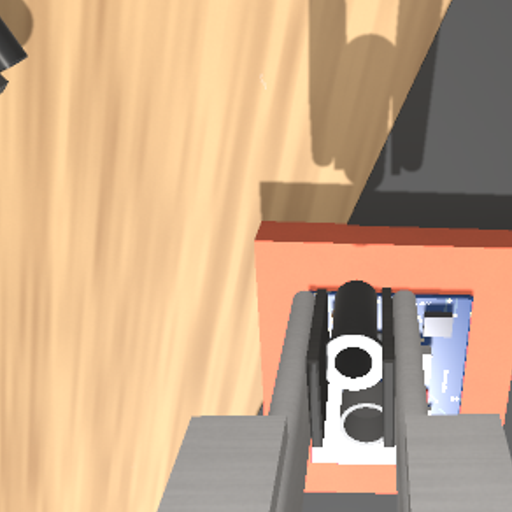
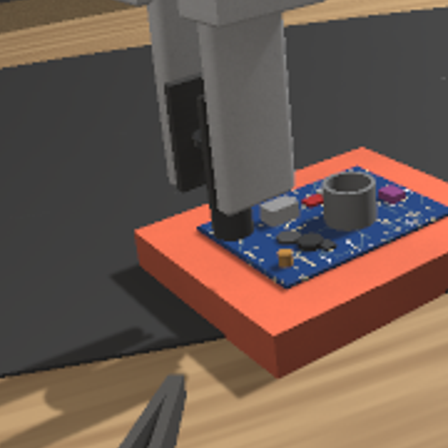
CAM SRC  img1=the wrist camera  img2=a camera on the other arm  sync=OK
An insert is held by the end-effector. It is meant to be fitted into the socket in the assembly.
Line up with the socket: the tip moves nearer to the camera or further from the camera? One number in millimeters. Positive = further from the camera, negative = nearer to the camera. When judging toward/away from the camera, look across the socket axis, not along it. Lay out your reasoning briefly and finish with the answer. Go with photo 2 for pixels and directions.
Photo 2: tip at (233, 231), socket at (348, 182)
Photo 1: tip at (356, 298), socket at (366, 425)
Let g be the gap along the axis, d the offset away from photo 2's camera, and s the offset to the right in photo 2
s ≈ -33.3 mm
In photo 2 it looks -11.5 mm out along the axis: 0.91 g + 0.42 d + 0.03 s = -11.5
In photo 1 it looks -3.1 mm across the axis (right is positive): 0.82 d - 0.58 s = -3.1
Solving: g = 1.1 mm, d = -27.3 mm
Answer: 27.3
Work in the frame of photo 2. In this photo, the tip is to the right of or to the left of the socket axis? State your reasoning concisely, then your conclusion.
Tip at (233, 231), socket at (348, 182)
Gap along the axis ≈ 1.1 mm
Pushed straight in, it lands at (233, 234)
Its miss has a component of 118.6 px to the left
Scale that way ≈ 3.56 px/mm
Offset = 118.6 / 3.56 = 33.3 mm
Answer: left
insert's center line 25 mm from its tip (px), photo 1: (353, 353)
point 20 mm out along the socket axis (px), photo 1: (365, 475)
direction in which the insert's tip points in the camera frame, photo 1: [0.00, -0.48, 0.88]
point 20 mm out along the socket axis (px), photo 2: (345, 119)
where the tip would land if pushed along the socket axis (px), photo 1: (356, 296)
